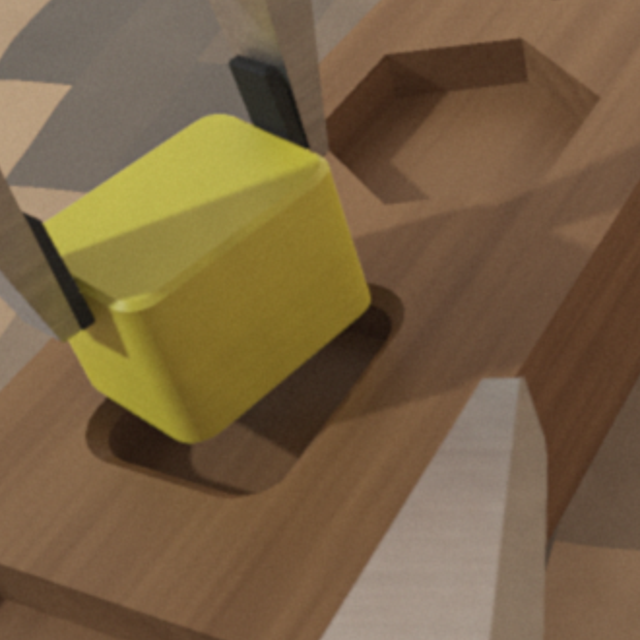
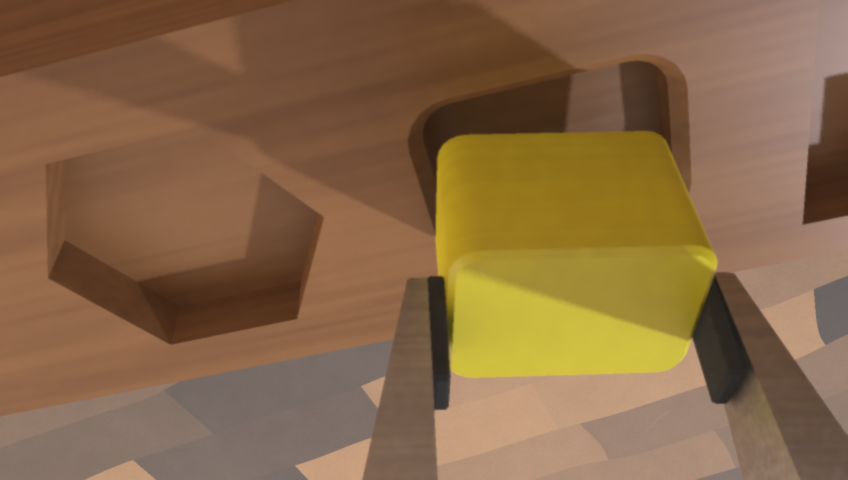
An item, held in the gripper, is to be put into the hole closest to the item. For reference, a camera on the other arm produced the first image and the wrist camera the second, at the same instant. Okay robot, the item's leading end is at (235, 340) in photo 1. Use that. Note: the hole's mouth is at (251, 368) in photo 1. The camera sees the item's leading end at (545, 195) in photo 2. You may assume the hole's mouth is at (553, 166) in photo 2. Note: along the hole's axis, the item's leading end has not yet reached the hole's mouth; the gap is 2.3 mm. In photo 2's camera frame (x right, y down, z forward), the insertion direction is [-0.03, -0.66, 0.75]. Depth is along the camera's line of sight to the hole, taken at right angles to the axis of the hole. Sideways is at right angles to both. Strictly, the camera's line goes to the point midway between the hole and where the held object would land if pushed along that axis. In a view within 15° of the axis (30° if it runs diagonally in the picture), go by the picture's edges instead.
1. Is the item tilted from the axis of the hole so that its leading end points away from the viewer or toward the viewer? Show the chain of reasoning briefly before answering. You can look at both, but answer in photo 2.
If it were straight, the item would be seen about 40° from end-on
It's seen about 41° from end-on
Its back end leans 41 - 40 = 1° away from the viewer, so its leading end points toward the viewer
So: toward

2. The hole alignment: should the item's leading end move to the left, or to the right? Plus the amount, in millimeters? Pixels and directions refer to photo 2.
right, 1.9 mm

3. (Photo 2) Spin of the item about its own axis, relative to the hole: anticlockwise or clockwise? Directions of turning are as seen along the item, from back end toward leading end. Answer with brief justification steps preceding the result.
Across its leading end, its midline runs from (441, 197) to (649, 193)
Matched to the hole, that would run from (444, 217) to (650, 172)
So it's rolled about 14° clockwise
So: clockwise
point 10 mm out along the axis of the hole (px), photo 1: (229, 312)
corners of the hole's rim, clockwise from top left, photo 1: (243, 262), (403, 303), (260, 494), (85, 440)
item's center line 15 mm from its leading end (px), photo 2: (564, 273)
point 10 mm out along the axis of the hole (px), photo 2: (565, 213)
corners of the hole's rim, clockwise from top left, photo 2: (414, 120), (670, 60), (678, 208), (456, 255)
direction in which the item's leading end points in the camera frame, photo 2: [-0.04, -0.68, 0.73]
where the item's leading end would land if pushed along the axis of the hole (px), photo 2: (543, 185)
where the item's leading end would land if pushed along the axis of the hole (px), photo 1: (240, 353)
